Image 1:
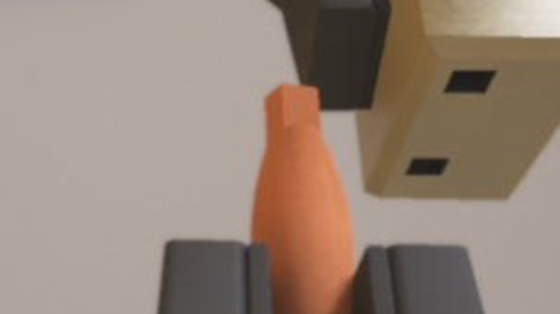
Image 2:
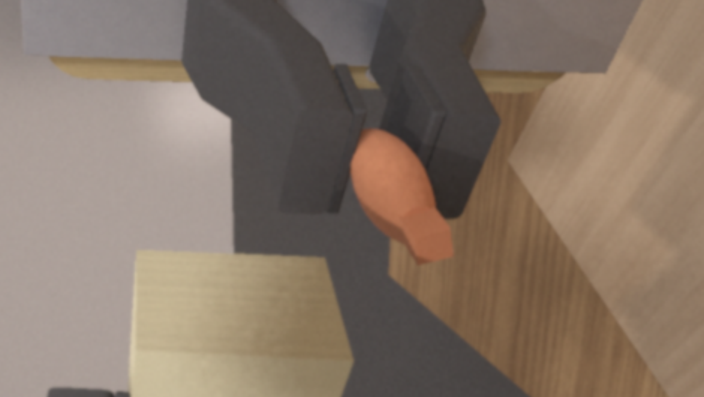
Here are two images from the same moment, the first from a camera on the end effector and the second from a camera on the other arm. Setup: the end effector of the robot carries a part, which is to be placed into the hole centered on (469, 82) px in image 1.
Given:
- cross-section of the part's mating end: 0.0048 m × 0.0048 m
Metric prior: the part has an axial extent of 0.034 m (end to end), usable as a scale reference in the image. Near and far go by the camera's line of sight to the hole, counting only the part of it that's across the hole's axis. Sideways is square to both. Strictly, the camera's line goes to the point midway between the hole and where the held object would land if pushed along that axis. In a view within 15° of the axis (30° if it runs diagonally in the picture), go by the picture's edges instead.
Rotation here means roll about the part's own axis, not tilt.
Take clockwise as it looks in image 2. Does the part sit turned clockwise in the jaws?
No
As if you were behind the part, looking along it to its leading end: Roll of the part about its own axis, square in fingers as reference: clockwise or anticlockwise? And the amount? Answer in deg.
20.3° clockwise
